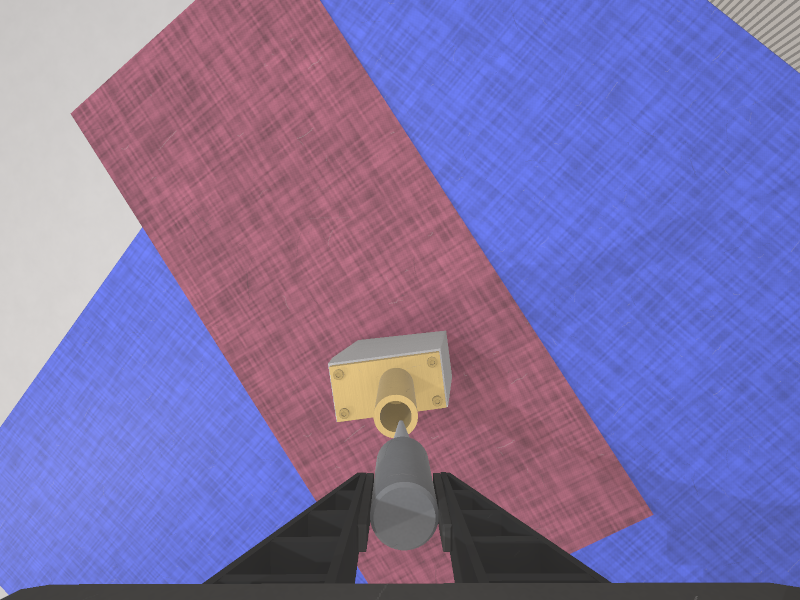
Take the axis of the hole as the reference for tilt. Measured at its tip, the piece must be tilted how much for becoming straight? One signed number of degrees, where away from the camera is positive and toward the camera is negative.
-3°
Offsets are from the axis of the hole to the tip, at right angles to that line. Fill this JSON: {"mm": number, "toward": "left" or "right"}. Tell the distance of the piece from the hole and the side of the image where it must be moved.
{"mm": 2.5, "toward": "left"}
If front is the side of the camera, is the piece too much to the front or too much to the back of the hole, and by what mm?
Too much to the front, 3.4 mm.
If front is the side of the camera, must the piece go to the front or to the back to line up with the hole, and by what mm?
To the back, 3.4 mm.
